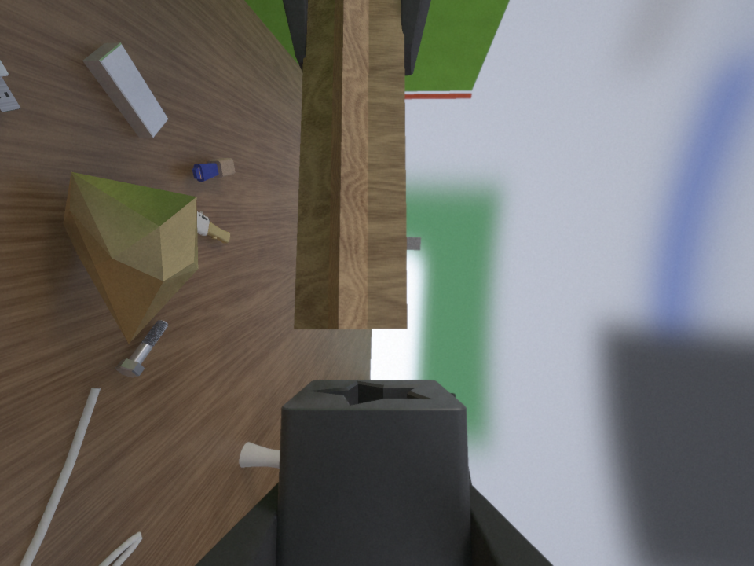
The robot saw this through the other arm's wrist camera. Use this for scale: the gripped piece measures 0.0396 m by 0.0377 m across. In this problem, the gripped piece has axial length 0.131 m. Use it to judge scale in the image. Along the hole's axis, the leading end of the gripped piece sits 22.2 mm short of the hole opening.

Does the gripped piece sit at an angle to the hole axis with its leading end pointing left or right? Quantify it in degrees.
left, 0.1°
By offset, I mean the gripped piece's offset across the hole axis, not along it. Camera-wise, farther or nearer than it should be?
Nearer
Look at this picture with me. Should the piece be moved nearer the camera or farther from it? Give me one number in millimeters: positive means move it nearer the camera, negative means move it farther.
-4.2 mm
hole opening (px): [373, 390]
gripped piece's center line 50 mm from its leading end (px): [354, 196]
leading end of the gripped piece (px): [353, 329]
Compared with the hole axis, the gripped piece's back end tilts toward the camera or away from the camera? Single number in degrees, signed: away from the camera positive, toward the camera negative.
0.1
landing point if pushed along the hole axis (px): [352, 393]
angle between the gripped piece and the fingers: 0.3°
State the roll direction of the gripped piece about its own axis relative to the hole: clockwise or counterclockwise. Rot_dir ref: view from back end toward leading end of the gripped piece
counterclockwise
